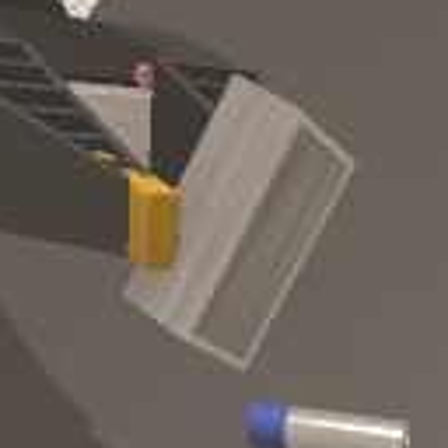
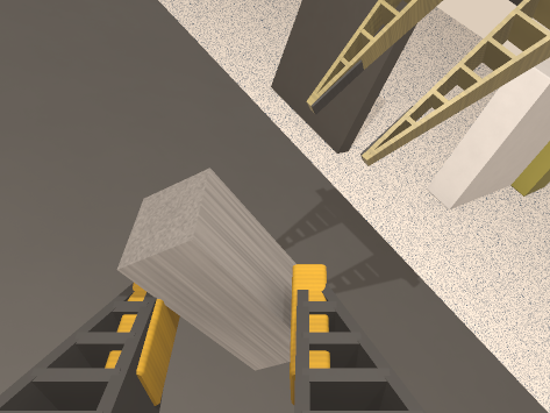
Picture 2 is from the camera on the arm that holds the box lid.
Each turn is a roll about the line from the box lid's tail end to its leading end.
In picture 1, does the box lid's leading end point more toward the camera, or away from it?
toward

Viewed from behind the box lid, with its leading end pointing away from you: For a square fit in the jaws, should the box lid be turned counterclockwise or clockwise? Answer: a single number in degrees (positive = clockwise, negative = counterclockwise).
29

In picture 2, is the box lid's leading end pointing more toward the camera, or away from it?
away
